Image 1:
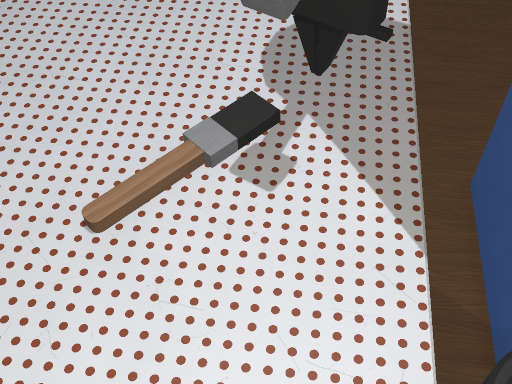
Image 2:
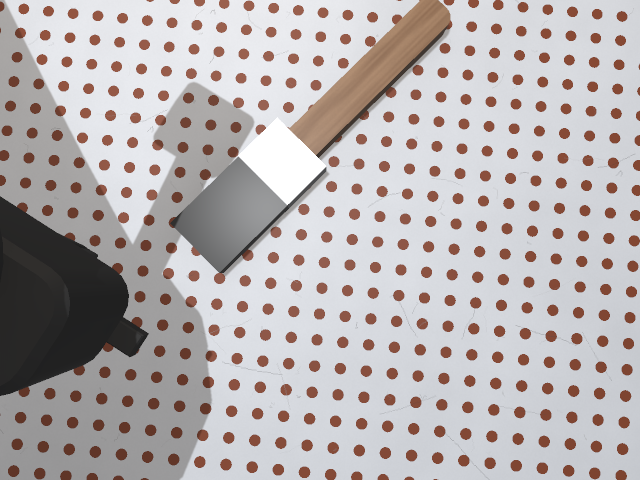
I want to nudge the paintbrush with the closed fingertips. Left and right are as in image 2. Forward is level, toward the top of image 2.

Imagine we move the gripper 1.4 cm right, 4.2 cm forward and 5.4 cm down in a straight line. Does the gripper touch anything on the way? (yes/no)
yes
